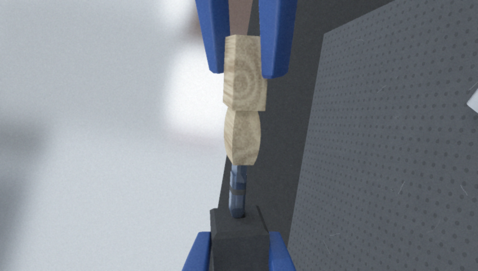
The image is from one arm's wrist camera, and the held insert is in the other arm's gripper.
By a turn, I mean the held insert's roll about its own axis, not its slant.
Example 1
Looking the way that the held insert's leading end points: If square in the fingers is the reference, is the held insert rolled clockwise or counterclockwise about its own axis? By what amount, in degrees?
Clockwise, 32°

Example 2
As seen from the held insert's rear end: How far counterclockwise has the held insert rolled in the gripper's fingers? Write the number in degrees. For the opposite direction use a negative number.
-32

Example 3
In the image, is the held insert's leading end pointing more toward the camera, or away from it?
Away

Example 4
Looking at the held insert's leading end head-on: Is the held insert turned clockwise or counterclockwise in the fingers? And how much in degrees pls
Counterclockwise, 32°
